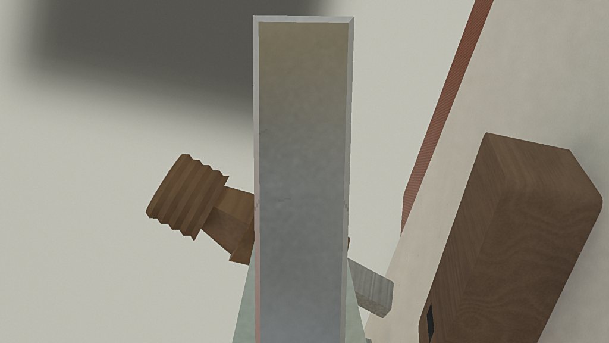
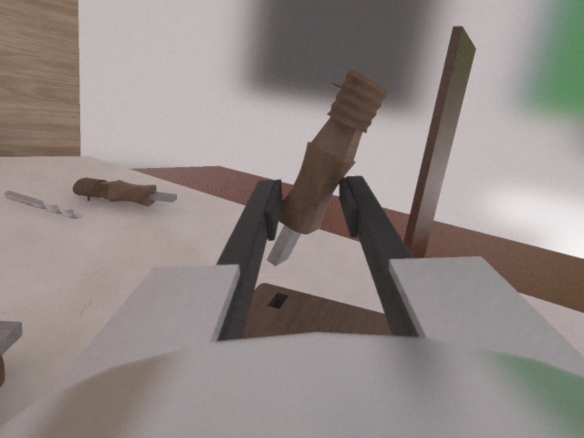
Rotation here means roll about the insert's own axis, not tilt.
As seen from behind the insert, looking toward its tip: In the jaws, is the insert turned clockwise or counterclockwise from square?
Clockwise
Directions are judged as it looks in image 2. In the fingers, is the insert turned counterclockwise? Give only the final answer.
No
